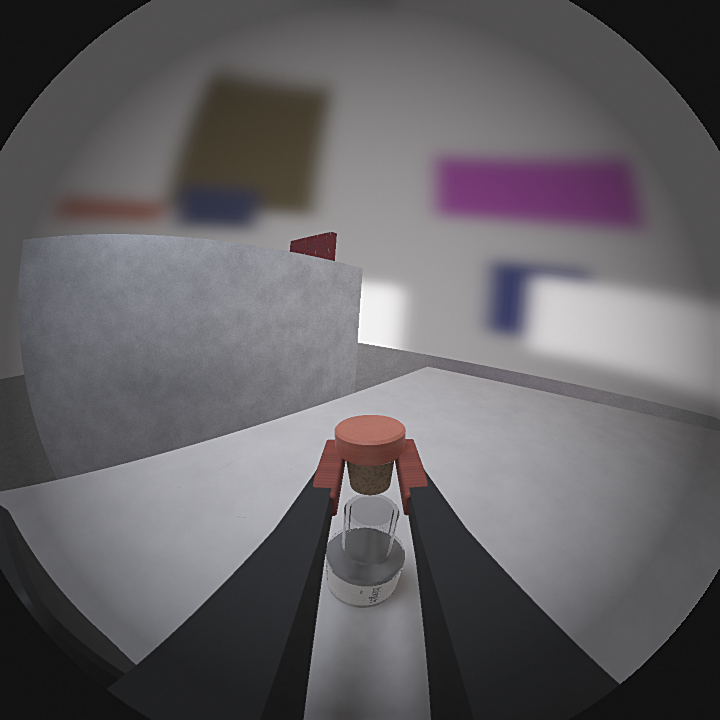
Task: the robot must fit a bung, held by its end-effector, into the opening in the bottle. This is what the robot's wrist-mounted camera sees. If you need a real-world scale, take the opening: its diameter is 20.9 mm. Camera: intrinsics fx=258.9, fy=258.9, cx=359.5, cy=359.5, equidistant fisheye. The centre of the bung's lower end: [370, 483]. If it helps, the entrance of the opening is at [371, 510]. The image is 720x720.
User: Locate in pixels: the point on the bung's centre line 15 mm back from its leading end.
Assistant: [370, 453]
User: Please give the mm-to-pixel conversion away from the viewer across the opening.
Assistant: 1.4
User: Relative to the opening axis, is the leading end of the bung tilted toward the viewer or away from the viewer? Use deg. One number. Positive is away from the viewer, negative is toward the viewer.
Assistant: -2.5
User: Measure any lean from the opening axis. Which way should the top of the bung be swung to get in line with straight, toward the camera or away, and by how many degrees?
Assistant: Toward the camera, 2.5°
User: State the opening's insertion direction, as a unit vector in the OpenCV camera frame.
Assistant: [-0.07, 0.98, 0.20]
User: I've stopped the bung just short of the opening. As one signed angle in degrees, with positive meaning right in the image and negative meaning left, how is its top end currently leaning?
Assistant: -5.2°
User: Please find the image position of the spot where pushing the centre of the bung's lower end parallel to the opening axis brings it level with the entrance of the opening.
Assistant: [367, 510]
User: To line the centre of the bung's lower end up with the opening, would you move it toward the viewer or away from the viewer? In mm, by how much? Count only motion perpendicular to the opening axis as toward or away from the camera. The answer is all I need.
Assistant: 1 mm away
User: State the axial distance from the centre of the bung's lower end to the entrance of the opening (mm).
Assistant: 18
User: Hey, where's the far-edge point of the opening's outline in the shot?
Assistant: [373, 496]
